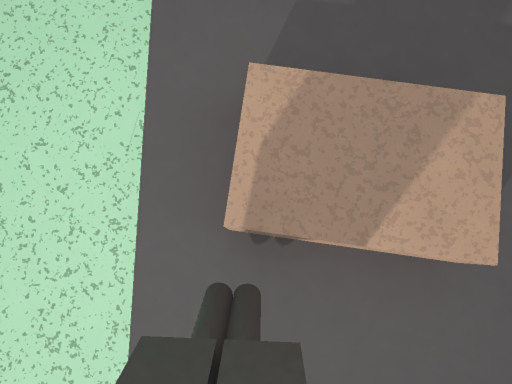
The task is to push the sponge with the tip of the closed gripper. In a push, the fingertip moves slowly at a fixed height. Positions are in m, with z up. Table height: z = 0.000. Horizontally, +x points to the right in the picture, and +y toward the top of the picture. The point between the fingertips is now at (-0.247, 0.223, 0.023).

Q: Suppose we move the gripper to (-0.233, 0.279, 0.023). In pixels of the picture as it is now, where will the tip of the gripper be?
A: (266, 164)

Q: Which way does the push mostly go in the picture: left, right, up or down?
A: up

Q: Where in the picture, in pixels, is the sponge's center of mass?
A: (358, 167)

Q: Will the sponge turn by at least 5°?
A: Yes

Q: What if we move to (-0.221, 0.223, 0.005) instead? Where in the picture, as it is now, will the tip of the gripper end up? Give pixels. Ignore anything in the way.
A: (292, 294)
